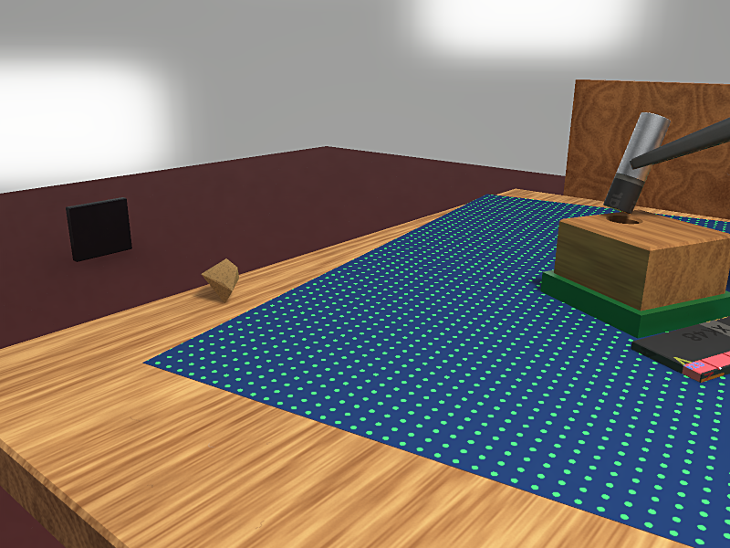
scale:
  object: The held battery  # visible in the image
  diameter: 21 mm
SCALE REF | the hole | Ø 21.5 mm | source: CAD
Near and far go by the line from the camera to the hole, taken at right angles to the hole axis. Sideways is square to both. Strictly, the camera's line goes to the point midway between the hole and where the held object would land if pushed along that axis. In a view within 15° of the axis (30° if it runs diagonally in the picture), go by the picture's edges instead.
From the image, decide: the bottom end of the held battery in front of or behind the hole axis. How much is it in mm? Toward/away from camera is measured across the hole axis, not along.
Can't tell exactly from this view: somewhere between 0.0 mm and 14.0 mm behind. A closer look or another angle would help.
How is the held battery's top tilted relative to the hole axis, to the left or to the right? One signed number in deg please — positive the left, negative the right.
-14
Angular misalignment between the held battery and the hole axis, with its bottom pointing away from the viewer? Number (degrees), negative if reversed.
-14
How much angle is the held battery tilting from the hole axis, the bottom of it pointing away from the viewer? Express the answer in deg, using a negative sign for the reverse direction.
-14
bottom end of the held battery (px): (616, 209)
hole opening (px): (624, 219)
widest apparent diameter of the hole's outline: 32 px
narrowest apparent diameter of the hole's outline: 7 px
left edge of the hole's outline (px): (608, 218)
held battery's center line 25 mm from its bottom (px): (630, 177)
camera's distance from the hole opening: 50.7 cm
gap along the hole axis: 5.2 mm
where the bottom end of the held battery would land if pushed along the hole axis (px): (616, 216)
